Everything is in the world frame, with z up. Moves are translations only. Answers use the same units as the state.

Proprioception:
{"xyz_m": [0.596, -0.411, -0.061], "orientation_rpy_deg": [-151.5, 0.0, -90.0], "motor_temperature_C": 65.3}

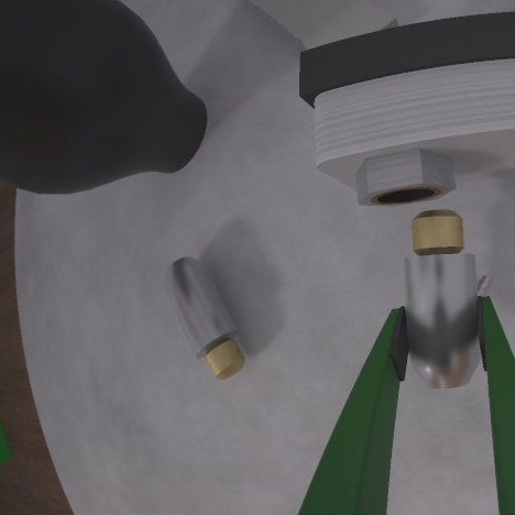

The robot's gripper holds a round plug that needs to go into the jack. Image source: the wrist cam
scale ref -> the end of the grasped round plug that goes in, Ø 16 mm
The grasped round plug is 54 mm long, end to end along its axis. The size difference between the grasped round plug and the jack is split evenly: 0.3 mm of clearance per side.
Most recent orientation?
[-151.5, 0.0, -90.0]
